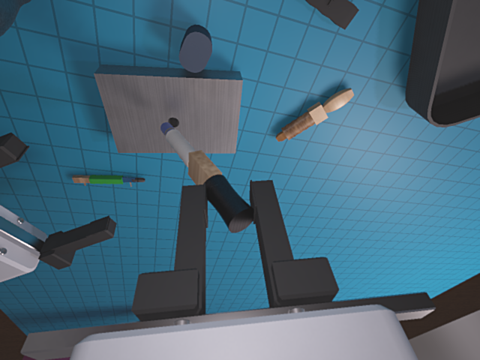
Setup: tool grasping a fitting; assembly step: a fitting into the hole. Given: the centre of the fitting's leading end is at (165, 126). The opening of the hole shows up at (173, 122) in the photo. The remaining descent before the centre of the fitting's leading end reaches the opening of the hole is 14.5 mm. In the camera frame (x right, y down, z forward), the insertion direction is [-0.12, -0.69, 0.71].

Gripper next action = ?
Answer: Swing the fitting's rear end 25° to the left and 9° away from the viewer, pivoting on its tip. Move the fitting 5 mm to the right and 4 mm away from the viewer. Then guide it straight in.

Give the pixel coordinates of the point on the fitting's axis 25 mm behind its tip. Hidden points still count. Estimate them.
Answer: (179, 144)

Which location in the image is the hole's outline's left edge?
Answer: (167, 121)

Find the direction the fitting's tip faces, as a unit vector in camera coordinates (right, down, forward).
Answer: [-0.55, -0.58, 0.60]

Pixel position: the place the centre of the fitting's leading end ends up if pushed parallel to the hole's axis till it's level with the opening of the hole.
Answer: (167, 116)
